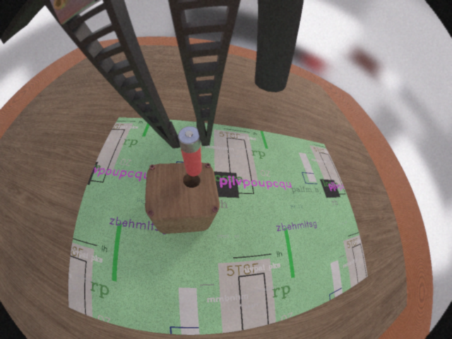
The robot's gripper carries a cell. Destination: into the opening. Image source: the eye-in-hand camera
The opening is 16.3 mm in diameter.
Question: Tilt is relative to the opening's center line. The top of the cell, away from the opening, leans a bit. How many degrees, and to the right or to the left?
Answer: 6° to the left

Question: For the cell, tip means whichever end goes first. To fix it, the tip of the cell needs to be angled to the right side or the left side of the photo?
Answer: It needs to be angled to the left side.

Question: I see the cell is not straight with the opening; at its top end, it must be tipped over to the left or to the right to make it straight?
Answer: It must be tipped to the right.

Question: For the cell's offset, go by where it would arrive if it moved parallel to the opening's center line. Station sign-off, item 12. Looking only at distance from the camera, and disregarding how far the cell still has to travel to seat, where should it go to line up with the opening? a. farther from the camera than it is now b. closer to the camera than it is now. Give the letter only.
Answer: b

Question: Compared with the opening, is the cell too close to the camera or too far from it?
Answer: Too far

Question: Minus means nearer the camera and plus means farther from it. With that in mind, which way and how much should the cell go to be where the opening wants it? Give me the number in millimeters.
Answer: -5.2 mm

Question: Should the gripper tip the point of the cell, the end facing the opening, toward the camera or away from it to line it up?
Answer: Toward the camera

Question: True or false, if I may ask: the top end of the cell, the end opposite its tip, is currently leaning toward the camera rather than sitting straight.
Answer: True

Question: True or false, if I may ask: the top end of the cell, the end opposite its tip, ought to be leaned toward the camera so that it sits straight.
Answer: False
